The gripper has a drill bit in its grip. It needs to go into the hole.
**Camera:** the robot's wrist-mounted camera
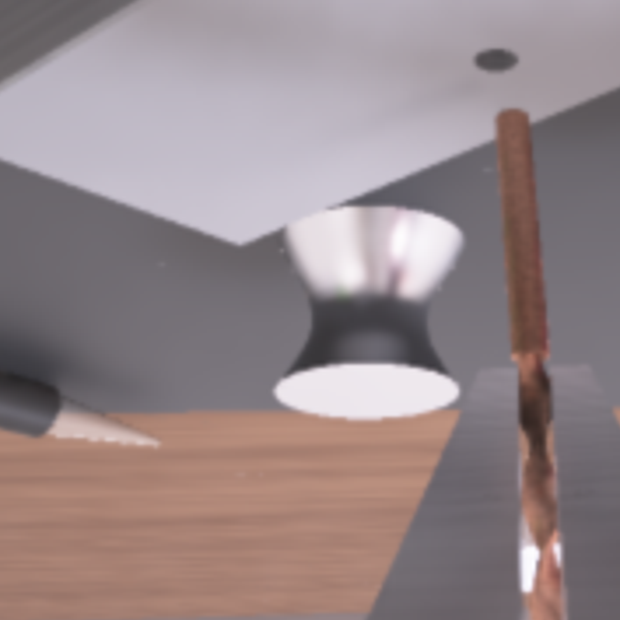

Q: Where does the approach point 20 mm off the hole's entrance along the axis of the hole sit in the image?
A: [500, 240]

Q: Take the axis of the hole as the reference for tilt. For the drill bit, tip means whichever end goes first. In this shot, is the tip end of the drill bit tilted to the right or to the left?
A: It's tilted to the left.

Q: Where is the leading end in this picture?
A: [511, 115]

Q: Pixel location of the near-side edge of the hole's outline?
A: [495, 49]

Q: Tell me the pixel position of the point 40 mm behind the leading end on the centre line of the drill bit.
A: [543, 518]

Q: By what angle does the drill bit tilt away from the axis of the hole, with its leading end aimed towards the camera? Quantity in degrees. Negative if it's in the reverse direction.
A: -1

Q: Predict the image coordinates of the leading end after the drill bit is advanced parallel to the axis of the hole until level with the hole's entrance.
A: [510, 70]

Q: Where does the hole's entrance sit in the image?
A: [495, 60]

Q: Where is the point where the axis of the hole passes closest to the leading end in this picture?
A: [497, 105]

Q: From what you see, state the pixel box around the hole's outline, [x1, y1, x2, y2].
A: [473, 49, 518, 71]

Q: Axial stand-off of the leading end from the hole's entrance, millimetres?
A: 5 mm
